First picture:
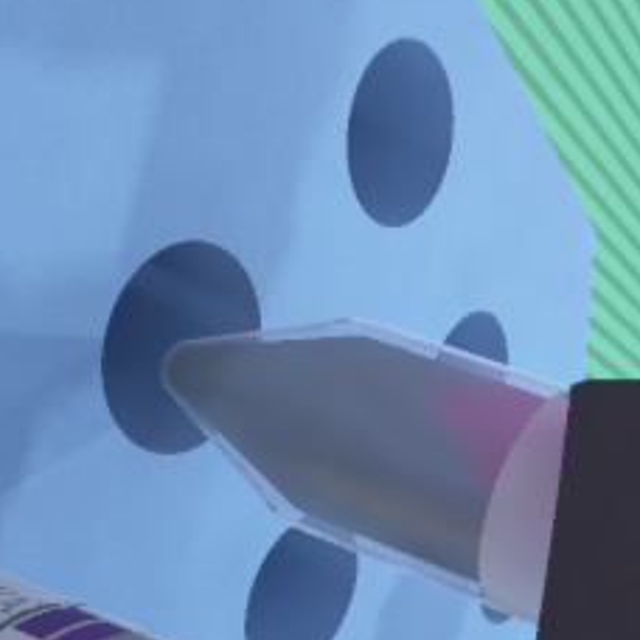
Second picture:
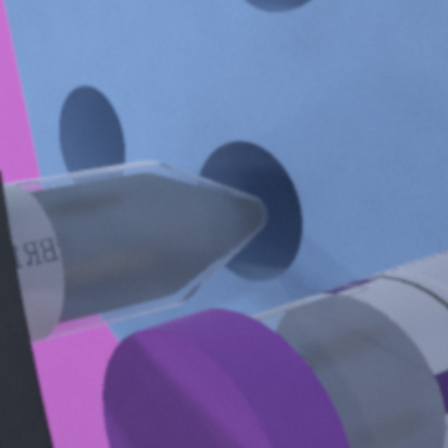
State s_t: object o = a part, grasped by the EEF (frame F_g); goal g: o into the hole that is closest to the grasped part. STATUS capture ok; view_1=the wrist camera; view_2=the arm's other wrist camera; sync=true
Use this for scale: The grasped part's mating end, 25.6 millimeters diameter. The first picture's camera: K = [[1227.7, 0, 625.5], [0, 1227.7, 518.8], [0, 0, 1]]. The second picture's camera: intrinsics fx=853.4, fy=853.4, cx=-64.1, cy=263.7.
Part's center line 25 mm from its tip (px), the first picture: (347,429)
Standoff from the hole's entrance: 0 mm
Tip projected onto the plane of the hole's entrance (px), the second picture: (255,213)
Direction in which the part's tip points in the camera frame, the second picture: [0.89, -0.18, 0.41]
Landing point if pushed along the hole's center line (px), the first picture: (176,365)
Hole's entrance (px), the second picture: (245,212)
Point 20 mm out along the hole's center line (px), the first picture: (318,388)
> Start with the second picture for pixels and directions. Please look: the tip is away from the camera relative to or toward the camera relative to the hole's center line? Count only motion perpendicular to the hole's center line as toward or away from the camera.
Toward
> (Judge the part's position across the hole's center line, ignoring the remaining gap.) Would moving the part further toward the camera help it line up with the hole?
No
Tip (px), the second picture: (253,213)
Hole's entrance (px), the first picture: (187,349)
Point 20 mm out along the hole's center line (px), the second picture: (159,235)
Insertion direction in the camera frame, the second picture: [0.90, -0.23, 0.37]
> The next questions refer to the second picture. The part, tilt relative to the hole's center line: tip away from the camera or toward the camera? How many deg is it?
Away, 3°
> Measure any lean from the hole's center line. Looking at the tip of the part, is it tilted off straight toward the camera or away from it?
Away
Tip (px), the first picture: (179,366)
